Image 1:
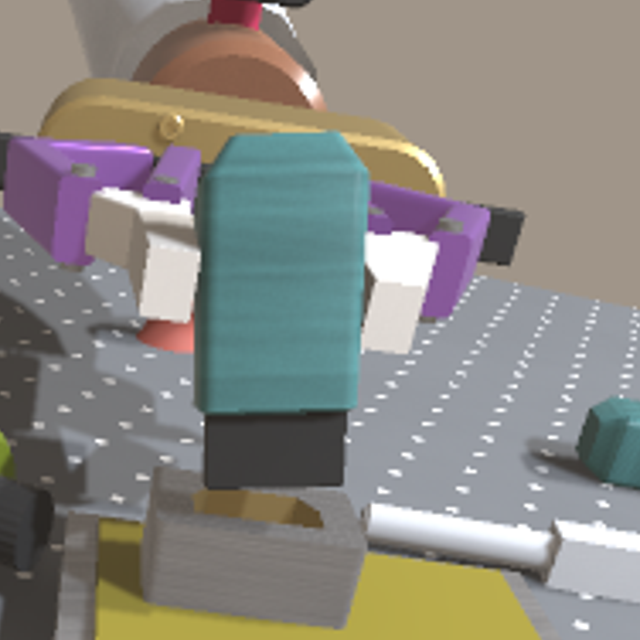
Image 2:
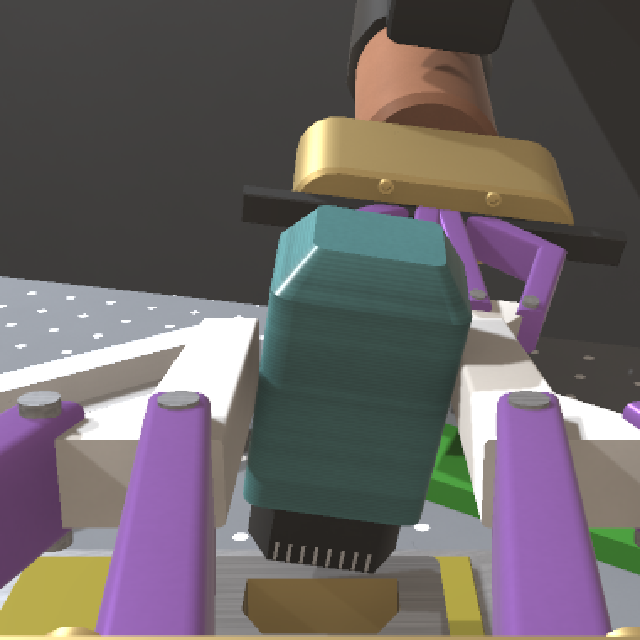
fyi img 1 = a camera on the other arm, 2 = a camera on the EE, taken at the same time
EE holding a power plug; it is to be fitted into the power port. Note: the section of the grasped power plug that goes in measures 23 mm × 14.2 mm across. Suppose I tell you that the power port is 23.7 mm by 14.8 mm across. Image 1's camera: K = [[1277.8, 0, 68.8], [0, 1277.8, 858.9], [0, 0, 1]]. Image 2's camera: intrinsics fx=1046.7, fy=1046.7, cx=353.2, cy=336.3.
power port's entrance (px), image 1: (256, 505)
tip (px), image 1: (269, 483)
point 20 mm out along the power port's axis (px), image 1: (281, 394)
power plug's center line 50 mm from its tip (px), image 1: (280, 157)
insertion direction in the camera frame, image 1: [-0.13, 0.80, 0.58]
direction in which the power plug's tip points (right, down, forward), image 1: [0.03, 0.92, 0.39]
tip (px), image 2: (321, 535)
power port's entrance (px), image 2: (320, 604)
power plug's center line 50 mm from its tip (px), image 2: (376, 252)
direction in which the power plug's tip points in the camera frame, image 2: [-0.16, 0.84, 0.52]
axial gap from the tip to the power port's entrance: 7.1 mm
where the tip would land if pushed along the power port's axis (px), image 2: (322, 575)
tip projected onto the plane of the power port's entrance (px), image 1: (261, 522)

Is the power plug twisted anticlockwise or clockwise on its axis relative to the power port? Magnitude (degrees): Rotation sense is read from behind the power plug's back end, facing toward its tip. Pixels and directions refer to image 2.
0°

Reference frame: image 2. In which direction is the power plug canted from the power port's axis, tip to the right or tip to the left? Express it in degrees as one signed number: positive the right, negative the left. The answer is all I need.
-9

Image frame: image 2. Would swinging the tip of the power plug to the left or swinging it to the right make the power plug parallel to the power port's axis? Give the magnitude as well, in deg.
right, 9°

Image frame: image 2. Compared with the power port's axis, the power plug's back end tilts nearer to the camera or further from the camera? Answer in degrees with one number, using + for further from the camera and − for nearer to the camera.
-14

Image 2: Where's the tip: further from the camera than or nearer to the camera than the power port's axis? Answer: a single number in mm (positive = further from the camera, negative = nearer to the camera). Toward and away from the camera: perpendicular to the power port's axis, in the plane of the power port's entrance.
8.3

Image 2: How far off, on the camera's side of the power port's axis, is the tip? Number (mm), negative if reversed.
-8.3

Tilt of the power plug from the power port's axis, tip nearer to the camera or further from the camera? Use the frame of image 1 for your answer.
nearer

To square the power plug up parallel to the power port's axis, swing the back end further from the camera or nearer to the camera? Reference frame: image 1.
nearer

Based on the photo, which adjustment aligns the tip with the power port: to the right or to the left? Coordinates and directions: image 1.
left

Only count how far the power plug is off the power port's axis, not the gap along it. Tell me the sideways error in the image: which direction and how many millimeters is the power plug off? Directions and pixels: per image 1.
Right, 1.4 mm

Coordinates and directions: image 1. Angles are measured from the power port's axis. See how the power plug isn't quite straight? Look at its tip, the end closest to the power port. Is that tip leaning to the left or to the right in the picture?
Right

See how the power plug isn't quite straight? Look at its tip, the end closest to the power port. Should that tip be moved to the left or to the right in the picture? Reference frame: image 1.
Left
